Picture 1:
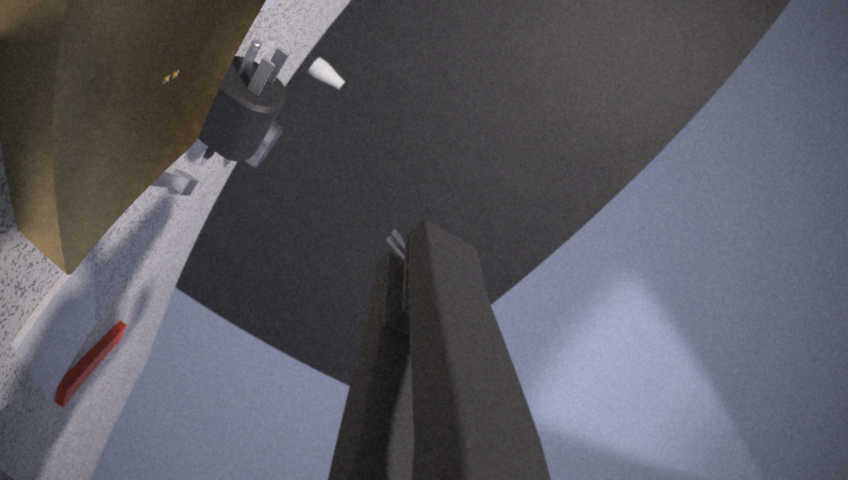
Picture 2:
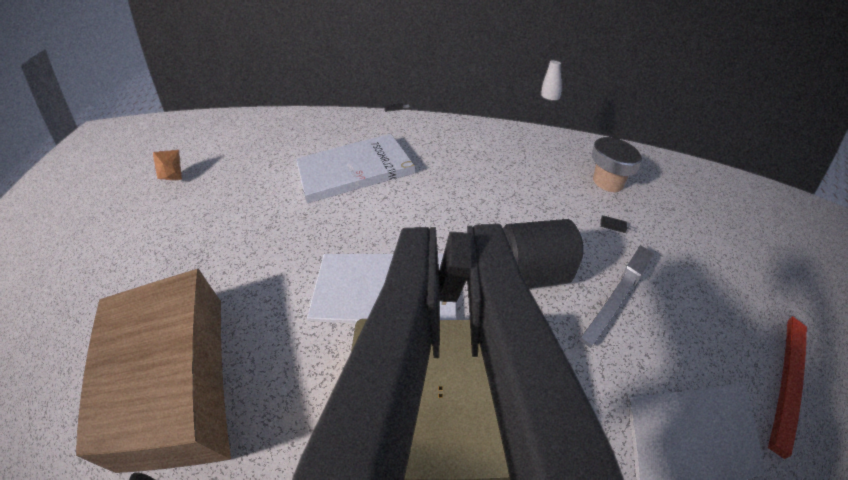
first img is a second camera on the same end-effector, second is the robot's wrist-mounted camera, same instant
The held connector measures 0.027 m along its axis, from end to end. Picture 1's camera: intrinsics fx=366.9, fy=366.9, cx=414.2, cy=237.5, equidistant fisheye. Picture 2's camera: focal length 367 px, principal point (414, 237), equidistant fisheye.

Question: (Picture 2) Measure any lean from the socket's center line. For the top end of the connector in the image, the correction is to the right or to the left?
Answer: left
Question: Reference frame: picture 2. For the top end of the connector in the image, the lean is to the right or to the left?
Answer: right
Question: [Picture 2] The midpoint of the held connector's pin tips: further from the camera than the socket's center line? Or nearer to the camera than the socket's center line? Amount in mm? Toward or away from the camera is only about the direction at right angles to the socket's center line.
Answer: 0.1 mm further
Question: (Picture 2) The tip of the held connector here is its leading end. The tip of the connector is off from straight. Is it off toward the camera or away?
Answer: away
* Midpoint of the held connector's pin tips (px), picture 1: (390, 234)
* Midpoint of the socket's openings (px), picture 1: (171, 76)
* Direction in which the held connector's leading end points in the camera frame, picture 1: [-0.62, -0.75, -0.23]
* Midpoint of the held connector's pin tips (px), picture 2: (443, 297)
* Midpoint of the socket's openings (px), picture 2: (440, 391)
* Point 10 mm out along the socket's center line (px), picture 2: (440, 383)
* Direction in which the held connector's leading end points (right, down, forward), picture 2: [-0.06, 0.50, 0.86]
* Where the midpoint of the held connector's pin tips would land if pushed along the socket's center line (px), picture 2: (440, 391)
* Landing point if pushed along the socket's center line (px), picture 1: (171, 76)
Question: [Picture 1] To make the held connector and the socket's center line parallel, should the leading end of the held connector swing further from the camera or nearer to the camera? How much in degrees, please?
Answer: 7 degrees nearer
